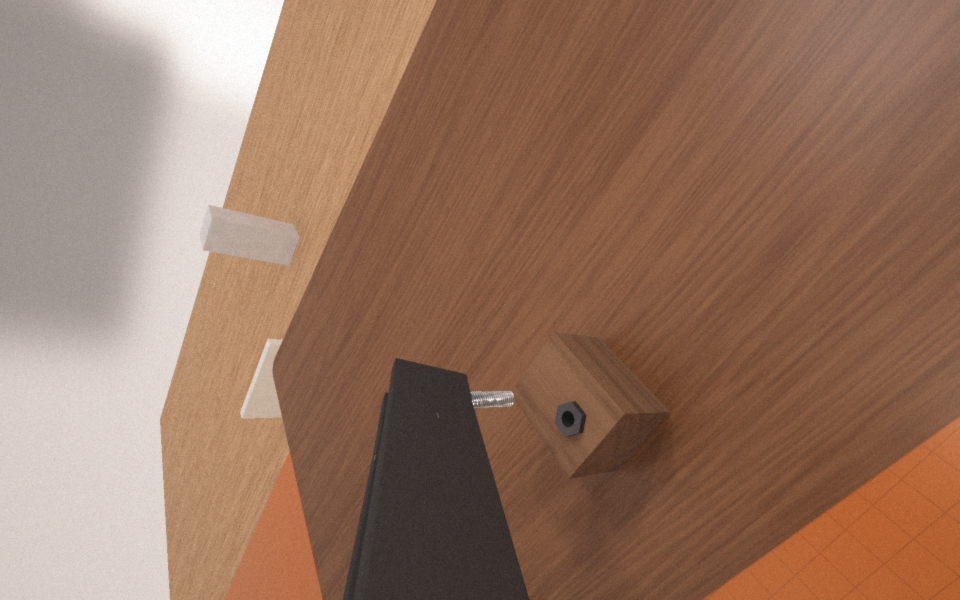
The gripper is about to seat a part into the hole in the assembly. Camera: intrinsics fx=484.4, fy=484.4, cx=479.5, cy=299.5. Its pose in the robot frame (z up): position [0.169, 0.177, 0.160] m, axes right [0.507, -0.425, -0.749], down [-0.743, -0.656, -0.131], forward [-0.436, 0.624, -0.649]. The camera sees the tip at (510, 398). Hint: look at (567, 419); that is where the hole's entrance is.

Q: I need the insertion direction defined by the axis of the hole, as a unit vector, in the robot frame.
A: [0.00, 0.00, -1.00]
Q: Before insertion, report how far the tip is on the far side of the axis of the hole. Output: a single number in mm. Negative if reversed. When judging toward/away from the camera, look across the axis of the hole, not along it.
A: 8.5
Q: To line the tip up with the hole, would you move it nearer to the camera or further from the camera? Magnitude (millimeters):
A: nearer, 8.5 mm
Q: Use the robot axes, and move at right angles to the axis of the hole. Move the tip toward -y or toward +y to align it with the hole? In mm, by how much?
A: -y, 10.7 mm
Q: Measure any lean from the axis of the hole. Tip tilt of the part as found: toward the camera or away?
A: As found, the tip is tilted 8° toward the camera.
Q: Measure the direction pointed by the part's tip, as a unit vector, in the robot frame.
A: [0.12, -0.07, -0.99]
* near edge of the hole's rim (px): (574, 419)
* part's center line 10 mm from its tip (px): (484, 399)
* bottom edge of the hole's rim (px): (568, 427)
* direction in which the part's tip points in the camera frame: [0.83, 0.08, 0.54]
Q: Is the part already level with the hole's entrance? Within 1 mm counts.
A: no
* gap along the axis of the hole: 17.9 mm
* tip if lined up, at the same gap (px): (530, 420)
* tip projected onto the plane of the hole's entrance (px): (547, 398)
